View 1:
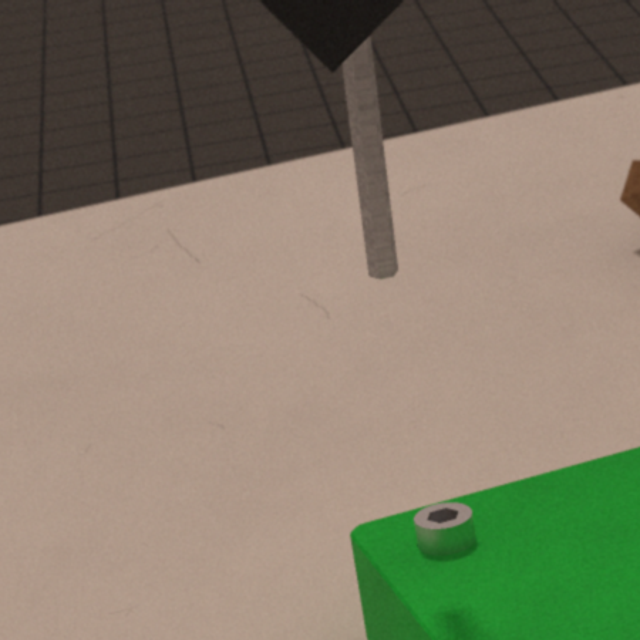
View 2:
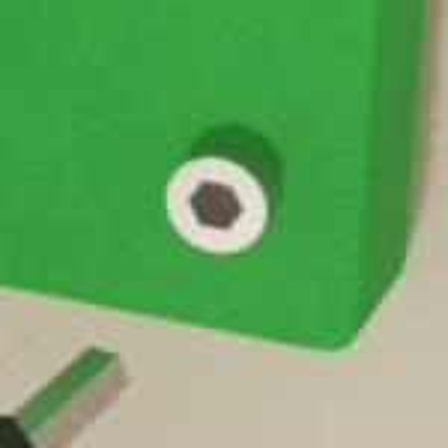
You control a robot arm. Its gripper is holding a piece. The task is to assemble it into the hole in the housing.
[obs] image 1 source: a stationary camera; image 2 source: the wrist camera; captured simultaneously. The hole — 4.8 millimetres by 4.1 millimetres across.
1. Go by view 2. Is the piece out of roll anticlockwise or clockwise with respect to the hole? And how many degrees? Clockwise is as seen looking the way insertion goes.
3.7° clockwise

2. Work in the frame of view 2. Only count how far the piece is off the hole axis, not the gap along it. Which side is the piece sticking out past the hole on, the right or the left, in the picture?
right

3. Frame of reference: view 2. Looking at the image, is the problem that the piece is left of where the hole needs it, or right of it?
It's right of it.

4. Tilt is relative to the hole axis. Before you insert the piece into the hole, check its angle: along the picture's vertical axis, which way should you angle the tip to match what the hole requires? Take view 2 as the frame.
Up

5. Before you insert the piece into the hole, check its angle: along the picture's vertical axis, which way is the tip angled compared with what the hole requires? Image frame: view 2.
Down

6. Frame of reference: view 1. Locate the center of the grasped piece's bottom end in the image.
(383, 274)

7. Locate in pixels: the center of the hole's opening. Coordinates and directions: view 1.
(442, 515)

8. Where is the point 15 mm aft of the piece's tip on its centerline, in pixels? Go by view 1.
(370, 167)

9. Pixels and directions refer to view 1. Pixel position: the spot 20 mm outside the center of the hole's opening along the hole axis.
(423, 383)

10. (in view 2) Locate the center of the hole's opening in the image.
(215, 205)

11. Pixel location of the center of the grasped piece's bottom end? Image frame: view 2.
(102, 373)

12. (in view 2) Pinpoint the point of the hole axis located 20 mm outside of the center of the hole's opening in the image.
(136, 284)

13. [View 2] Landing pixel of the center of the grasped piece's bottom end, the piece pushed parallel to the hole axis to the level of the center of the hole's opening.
(256, 211)

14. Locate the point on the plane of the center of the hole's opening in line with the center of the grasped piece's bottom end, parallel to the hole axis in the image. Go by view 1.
(420, 521)
